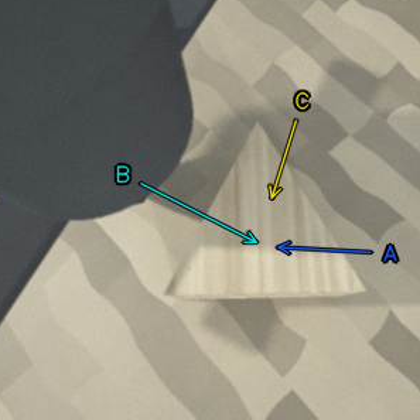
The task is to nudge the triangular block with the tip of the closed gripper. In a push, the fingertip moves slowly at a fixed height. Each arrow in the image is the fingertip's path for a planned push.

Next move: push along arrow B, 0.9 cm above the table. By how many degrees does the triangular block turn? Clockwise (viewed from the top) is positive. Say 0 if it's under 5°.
0
